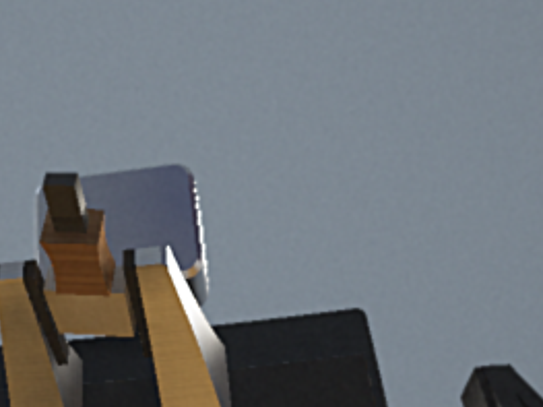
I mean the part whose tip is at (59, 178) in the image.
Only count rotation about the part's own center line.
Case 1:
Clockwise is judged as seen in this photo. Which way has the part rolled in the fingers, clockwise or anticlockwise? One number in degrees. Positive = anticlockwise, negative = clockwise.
-8.5
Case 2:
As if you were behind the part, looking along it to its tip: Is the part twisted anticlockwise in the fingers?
Yes
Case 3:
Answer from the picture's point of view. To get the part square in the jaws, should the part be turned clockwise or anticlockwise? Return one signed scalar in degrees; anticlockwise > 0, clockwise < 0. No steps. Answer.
8.5
